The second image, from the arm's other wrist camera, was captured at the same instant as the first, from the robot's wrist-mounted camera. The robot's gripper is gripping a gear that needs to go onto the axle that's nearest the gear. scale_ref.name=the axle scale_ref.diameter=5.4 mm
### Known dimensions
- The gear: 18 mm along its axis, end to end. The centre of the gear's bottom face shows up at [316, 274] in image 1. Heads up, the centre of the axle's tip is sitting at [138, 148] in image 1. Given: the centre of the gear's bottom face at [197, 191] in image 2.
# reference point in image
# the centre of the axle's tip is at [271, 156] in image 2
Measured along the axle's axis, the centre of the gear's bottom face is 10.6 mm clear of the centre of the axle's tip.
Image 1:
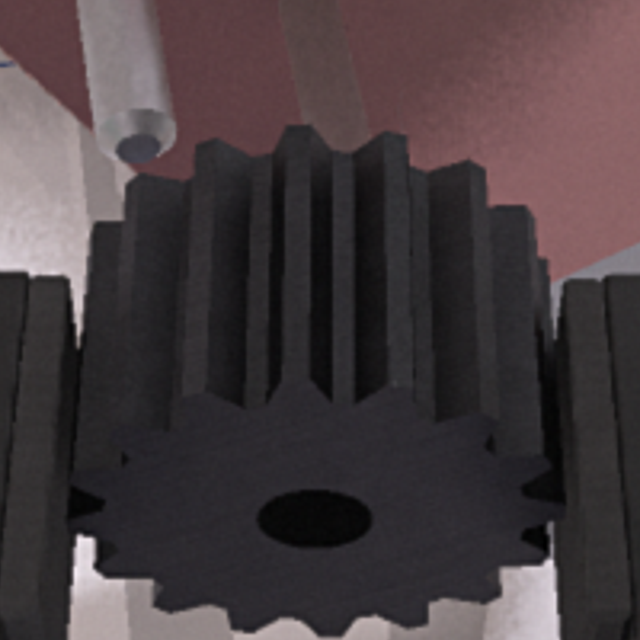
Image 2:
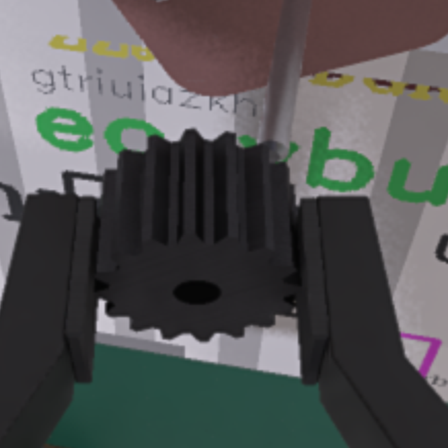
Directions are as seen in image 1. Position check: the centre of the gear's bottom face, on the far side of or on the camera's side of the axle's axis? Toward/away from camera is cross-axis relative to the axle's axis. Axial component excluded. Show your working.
Image 1: leading end at [316, 274], axle at [138, 148]
Image 2: leading end at [197, 191], axle at [271, 156]
Let g be the gap along the axis, d the offset away from image 1's camera, and s the offset to the right in image 1
s ≈ 9.9 mm
In image 1 it looks 9.7 mm out along the axis: 0.76 g + 0.65 d - 0.03 s = 9.7
In image 2 it looks 7.1 mm out along the axis: 0.78 g - 0.62 d + 0.08 s = 7.1
Solving: g = 10.5 mm, d = 3.1 mm
=> far side

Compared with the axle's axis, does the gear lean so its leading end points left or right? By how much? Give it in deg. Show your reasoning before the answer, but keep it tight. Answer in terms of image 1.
Leading end at [316, 274]
10 mm back along its center line: [315, 404]
If it were straight, that would be at [343, 402]
The difference has a component of 27.7 px left
At about 16.23 px/mm, that's 27.7 / 16.23 = 1.7 mm
Its tail end leans asin(1.7 / 10) = 10° that way, so its leading end points right
=> 10 degrees right

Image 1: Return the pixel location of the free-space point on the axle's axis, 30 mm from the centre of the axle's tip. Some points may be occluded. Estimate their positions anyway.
[199, 539]

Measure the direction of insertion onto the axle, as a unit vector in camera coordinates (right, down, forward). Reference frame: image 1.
[-0.17, -0.76, 0.62]

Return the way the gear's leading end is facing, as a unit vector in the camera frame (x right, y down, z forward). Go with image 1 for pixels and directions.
[0.00, -0.78, 0.63]

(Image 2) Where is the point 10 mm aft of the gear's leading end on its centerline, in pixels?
[197, 244]

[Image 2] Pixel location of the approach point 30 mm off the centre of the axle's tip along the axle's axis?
[244, 317]

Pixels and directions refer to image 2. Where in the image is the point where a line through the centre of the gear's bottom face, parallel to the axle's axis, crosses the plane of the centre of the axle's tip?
[209, 139]

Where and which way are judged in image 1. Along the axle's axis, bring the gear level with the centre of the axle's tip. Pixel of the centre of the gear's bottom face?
[290, 150]

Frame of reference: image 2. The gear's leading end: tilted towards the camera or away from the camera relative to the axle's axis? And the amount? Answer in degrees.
1 degree away
